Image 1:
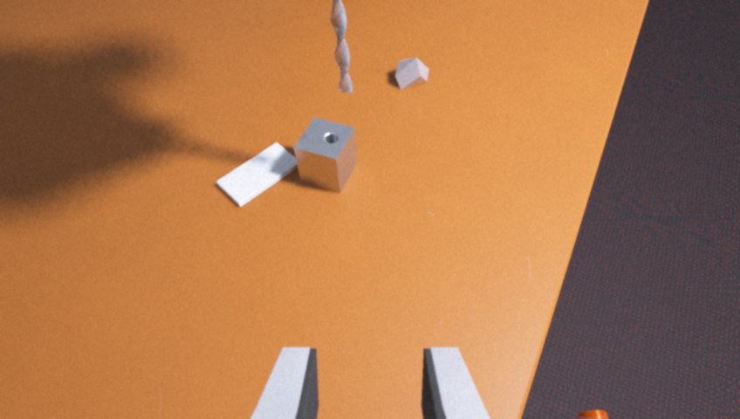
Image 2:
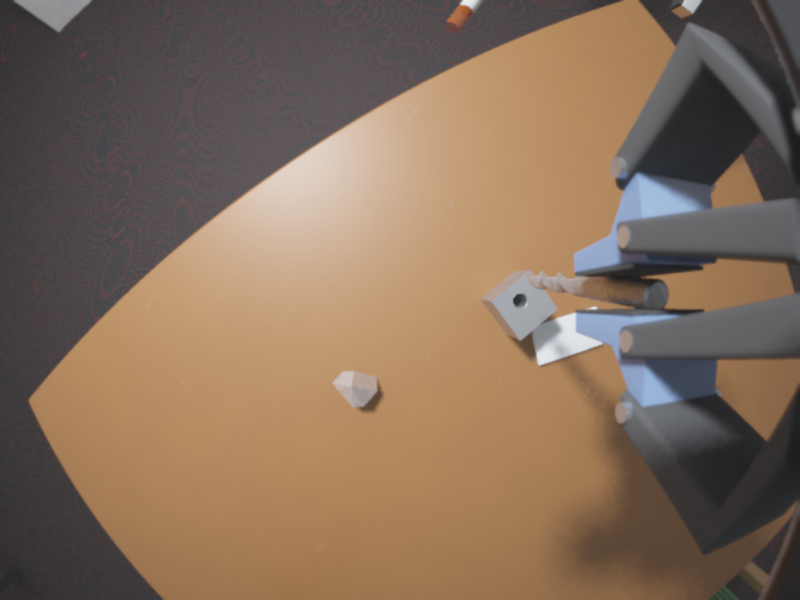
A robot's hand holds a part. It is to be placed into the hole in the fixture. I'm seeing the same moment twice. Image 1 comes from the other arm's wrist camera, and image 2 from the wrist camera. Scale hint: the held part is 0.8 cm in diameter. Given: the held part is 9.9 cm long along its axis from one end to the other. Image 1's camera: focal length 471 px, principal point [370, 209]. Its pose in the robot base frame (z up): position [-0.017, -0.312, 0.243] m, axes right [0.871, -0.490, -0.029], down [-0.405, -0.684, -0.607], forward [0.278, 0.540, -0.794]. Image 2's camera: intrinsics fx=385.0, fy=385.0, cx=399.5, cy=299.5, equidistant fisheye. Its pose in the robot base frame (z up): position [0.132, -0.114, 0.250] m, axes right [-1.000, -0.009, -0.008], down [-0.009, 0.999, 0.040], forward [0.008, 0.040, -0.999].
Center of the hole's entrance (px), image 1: [331, 137]
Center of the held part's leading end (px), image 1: [345, 90]
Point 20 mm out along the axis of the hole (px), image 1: [328, 113]
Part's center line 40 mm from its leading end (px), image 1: [338, 23]
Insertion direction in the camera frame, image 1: [0.03, 0.61, 0.79]
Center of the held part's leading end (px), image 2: [532, 279]
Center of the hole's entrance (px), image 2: [520, 300]
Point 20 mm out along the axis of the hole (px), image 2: [531, 302]
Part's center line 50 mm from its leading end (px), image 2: [575, 284]
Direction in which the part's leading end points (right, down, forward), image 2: [0.02, -0.09, 1.00]
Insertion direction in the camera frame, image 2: [0.01, -0.04, 1.00]
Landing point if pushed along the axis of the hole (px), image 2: [508, 280]
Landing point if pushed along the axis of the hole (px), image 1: [350, 144]
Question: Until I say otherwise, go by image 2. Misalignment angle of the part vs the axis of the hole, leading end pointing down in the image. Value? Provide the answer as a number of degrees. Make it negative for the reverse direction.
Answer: -3
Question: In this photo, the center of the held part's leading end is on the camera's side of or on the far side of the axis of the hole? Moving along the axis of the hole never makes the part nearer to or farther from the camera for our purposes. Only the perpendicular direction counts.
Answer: Camera's side
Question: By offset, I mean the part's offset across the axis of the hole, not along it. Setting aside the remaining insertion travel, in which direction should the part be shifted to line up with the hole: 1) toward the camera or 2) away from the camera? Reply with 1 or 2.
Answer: 2
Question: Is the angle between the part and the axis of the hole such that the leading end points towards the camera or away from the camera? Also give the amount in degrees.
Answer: 0°
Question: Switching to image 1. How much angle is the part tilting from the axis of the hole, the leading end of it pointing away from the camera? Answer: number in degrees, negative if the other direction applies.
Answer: -3
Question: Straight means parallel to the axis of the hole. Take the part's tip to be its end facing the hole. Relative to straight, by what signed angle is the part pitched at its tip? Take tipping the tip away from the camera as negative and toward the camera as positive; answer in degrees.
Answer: +3°
